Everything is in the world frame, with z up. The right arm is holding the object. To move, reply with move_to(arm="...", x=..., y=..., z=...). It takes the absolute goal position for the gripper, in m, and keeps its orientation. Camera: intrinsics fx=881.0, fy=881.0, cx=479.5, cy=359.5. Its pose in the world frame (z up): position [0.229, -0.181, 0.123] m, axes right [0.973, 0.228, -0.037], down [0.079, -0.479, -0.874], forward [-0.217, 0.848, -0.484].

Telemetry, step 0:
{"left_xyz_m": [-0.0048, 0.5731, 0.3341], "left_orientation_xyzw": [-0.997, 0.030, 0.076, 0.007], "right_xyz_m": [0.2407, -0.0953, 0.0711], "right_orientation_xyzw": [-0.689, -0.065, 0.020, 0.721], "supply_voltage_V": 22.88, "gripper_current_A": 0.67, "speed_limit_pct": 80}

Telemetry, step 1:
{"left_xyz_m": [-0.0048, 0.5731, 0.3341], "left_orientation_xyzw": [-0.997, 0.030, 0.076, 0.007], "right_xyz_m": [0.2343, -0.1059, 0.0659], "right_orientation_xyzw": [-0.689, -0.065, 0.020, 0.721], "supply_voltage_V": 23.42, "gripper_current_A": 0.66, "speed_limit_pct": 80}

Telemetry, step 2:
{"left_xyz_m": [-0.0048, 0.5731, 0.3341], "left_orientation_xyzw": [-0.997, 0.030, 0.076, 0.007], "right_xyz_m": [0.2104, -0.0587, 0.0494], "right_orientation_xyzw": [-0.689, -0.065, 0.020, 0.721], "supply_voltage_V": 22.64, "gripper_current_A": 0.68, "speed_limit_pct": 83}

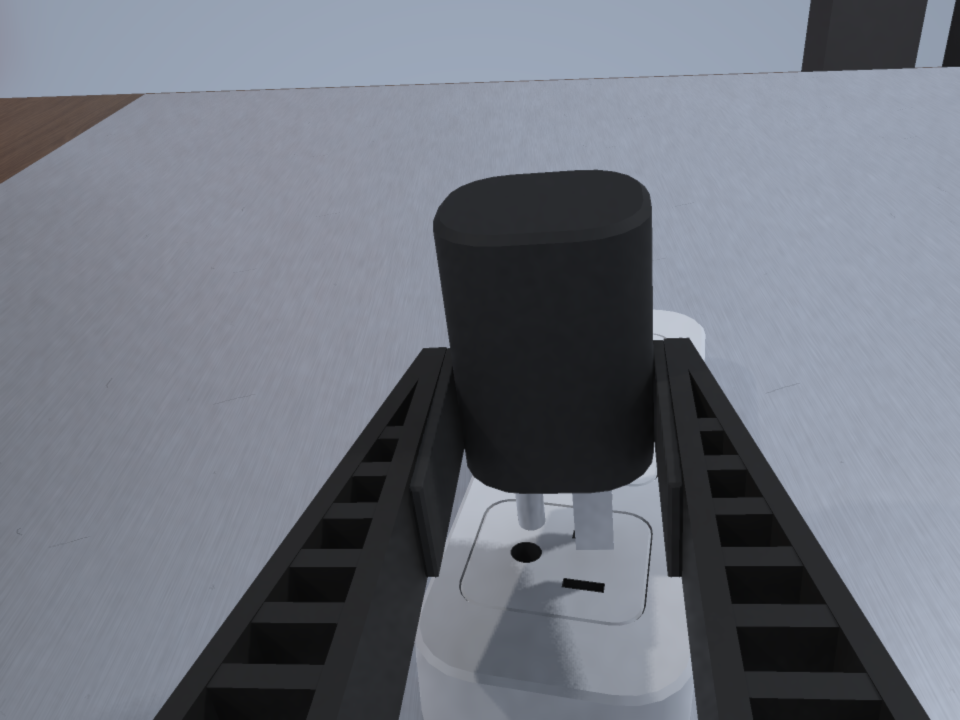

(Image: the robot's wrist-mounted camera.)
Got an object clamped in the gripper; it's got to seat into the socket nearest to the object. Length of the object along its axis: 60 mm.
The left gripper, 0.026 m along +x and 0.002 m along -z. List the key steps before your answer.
Now at [-0.0048, 0.5731, 0.3341]
Move by [0.0260, 0.0000, -0.0020]
x: -0.0048 + 0.0260 = 0.0212
y: 0.5731 + 0.0000 = 0.5731
z: 0.3341 - 0.0020 = 0.3321
So: move_to(arm="left", x=0.0212, y=0.5731, z=0.3321)

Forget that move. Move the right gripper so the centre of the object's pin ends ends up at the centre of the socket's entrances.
move_to(arm="right", x=0.2096, y=-0.0610, z=0.0437)
